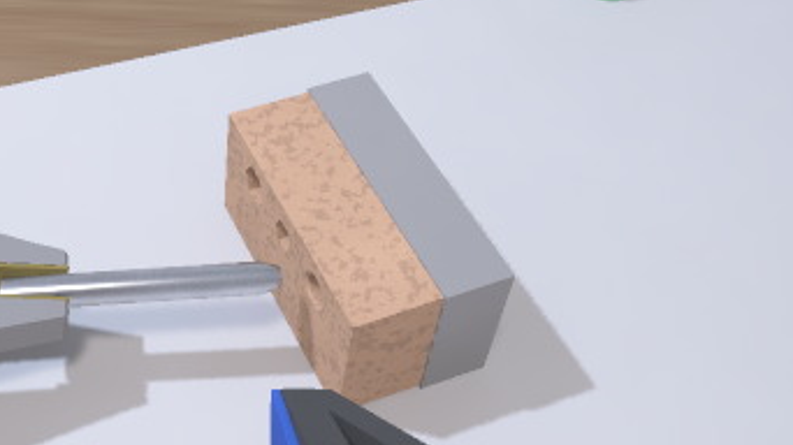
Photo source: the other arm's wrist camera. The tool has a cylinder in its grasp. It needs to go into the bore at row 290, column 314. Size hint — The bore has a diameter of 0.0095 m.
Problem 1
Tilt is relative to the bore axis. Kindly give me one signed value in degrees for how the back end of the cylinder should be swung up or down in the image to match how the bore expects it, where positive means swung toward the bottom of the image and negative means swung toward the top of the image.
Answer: +14°

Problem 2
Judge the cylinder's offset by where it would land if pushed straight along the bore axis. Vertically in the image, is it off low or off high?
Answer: High

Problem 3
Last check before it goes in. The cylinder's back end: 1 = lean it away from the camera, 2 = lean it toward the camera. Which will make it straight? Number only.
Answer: 2

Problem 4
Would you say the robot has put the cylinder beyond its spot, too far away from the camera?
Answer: Yes

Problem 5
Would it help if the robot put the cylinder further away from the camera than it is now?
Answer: No

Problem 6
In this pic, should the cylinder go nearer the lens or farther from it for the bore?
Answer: Nearer
